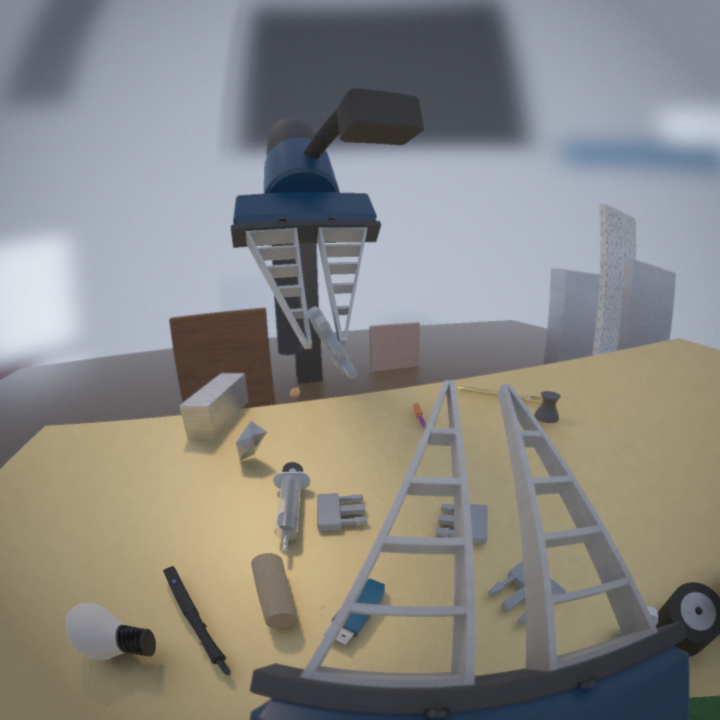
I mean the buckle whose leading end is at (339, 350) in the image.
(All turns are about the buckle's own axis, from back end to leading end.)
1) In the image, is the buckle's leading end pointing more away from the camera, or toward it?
toward
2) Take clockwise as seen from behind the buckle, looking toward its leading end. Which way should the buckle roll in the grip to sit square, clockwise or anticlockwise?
anticlockwise
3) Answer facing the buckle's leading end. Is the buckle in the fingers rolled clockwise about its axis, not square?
no
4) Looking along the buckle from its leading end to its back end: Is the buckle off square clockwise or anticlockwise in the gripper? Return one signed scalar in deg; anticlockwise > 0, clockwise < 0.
+26.8
